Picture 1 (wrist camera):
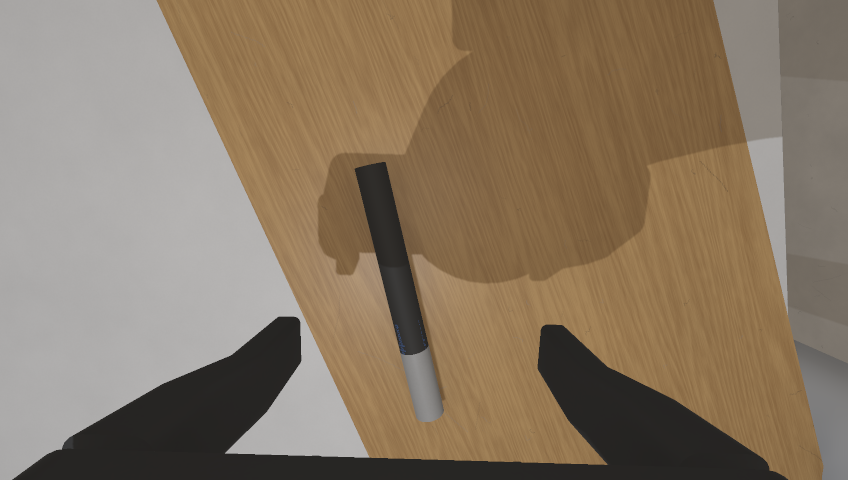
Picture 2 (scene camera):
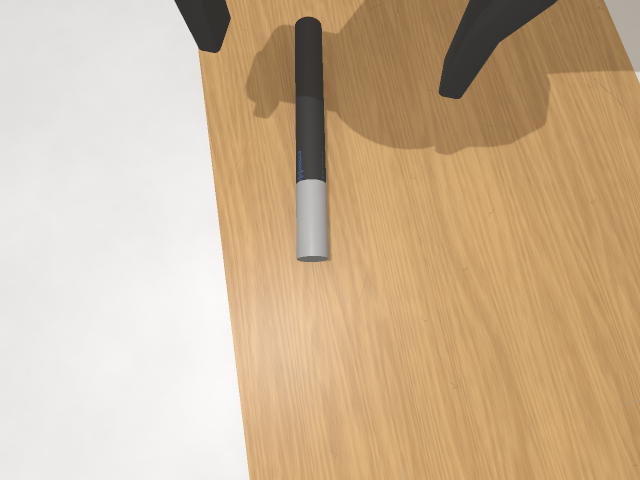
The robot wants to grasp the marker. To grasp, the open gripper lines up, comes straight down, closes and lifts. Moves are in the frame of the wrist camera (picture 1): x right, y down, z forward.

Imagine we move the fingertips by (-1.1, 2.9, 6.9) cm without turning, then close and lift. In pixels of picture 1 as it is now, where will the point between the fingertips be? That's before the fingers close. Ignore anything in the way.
(401, 361)

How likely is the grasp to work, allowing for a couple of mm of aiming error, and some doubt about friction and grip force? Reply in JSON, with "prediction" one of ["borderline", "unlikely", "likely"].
{"prediction": "likely"}
